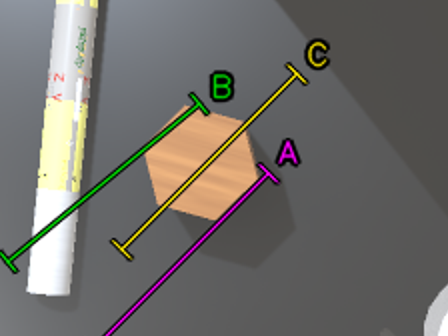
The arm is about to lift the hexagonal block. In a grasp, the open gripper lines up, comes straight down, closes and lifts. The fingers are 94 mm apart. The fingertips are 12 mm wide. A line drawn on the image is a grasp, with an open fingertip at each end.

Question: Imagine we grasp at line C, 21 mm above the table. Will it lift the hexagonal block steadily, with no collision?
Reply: Yes
